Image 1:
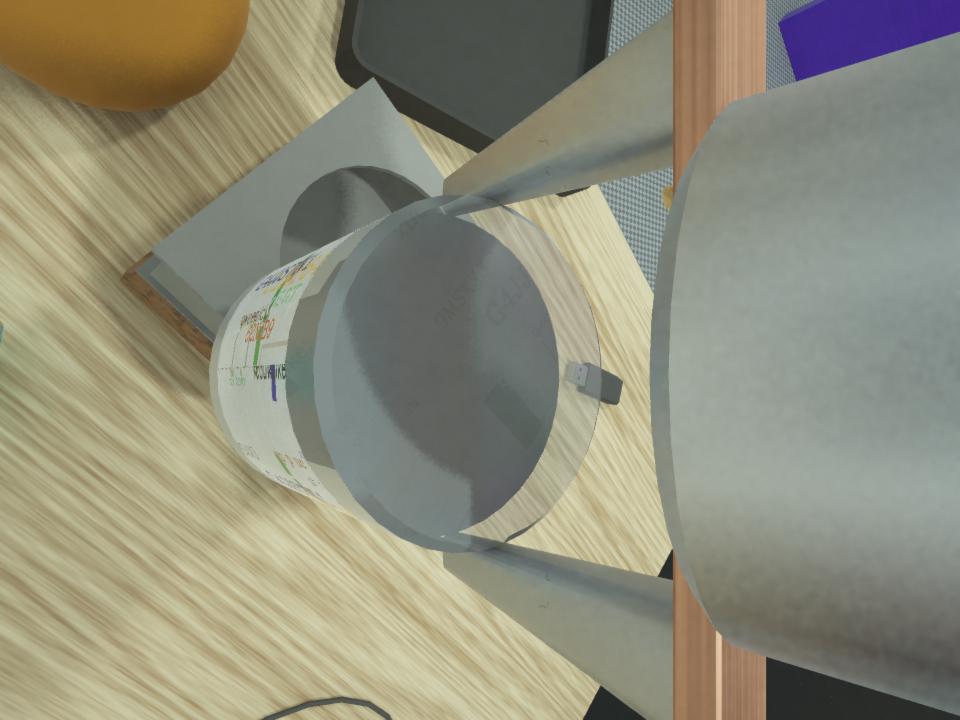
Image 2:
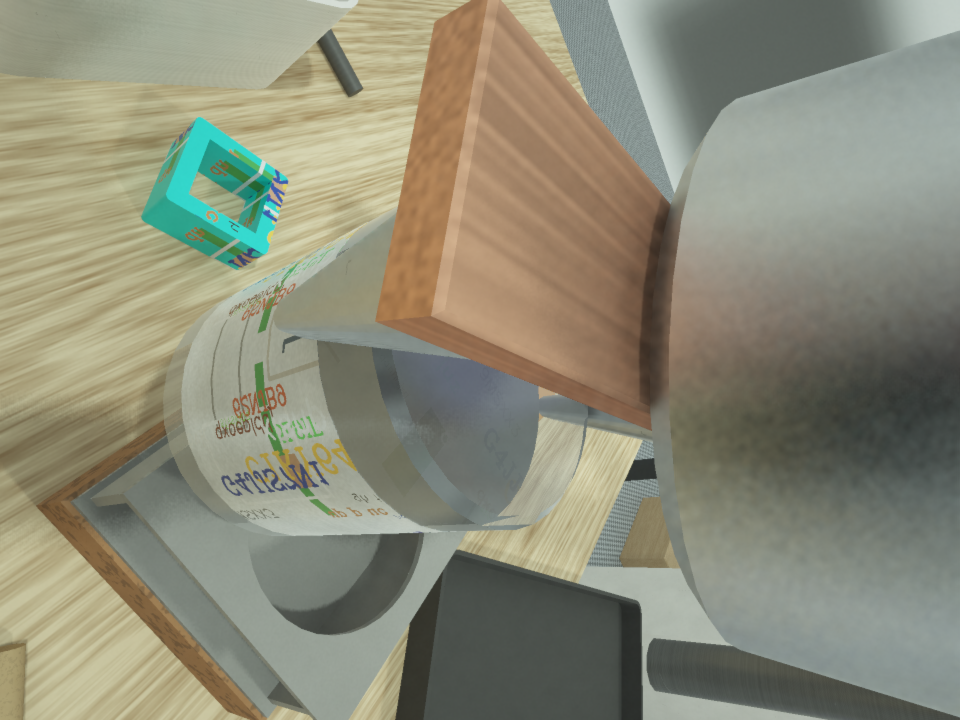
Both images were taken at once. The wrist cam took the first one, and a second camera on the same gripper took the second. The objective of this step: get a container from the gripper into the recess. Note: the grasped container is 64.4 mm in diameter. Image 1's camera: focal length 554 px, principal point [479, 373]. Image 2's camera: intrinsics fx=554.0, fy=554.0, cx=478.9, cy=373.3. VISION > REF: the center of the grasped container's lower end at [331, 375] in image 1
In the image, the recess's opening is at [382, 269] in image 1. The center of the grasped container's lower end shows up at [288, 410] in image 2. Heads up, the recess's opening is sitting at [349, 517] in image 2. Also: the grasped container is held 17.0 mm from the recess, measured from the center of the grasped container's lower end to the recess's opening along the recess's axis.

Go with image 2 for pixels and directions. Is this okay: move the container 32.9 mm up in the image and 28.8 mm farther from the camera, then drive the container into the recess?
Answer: No. That move goes the wrong way. Move the container 32.9 mm down in the image and 28.8 mm farther from the camera. Then guide it straight in.
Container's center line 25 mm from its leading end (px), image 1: [371, 375]
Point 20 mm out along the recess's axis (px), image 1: [413, 259]
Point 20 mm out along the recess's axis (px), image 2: [392, 514]
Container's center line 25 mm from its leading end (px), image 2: [348, 394]
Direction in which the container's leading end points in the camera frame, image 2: [-0.78, 0.19, 0.60]
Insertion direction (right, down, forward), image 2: [-0.77, 0.19, 0.60]
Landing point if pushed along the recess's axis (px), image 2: [254, 419]
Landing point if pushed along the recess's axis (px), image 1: [309, 375]
